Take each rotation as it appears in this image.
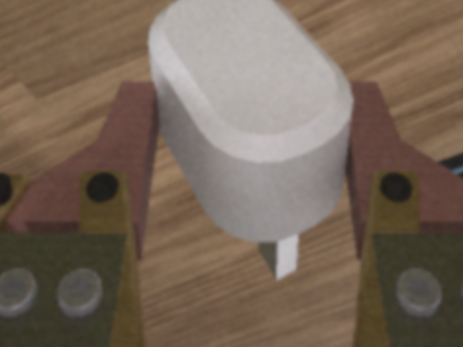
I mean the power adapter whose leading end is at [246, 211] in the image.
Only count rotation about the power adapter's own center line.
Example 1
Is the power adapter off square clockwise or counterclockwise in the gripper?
Counterclockwise
